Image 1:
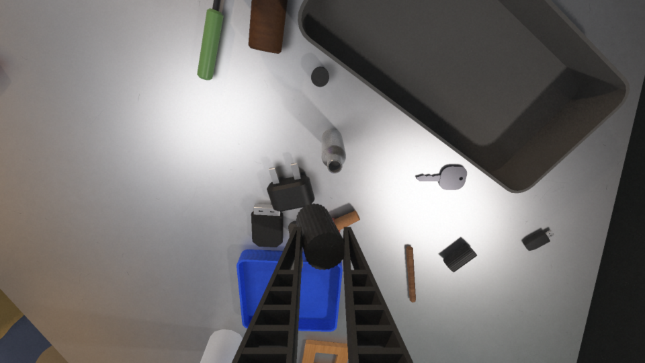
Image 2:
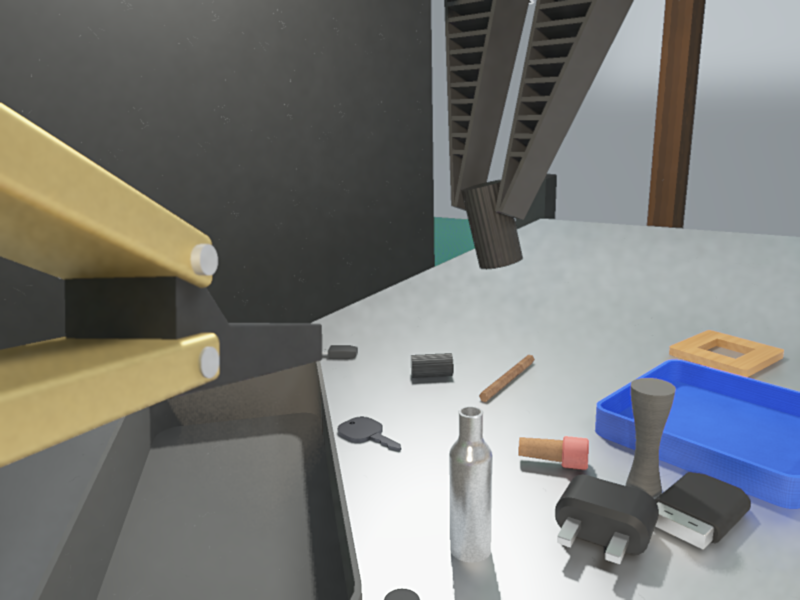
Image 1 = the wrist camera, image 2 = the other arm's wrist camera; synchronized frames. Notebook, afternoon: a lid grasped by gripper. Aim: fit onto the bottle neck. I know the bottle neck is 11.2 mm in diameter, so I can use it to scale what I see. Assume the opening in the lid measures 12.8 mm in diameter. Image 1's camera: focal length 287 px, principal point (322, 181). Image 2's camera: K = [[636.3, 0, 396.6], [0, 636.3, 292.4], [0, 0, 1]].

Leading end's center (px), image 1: (312, 219)
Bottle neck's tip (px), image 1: (334, 166)
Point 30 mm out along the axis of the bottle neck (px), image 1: (336, 183)
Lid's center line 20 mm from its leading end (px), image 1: (320, 237)
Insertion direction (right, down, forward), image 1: [0.00, -0.42, 0.91]
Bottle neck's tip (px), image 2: (470, 411)
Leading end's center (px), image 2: (501, 262)
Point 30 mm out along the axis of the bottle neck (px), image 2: (471, 348)
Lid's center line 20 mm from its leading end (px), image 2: (490, 214)
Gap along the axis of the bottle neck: 70.2 mm
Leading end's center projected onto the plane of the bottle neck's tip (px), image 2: (498, 420)
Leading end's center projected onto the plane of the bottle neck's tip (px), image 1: (315, 168)
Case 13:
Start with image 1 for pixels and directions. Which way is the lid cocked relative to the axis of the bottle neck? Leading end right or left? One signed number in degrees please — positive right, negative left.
-12
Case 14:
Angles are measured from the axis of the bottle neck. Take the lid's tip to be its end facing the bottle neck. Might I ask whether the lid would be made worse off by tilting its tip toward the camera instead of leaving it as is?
No
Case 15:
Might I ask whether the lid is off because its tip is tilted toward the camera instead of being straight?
No
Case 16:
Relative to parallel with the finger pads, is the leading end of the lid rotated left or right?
Left
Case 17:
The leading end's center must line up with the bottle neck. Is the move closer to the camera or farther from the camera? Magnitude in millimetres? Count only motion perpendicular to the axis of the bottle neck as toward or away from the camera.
1.0 mm closer
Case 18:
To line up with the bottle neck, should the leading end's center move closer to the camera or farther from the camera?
Closer
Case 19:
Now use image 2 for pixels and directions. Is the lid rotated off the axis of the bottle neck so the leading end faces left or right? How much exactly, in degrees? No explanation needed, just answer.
13° right
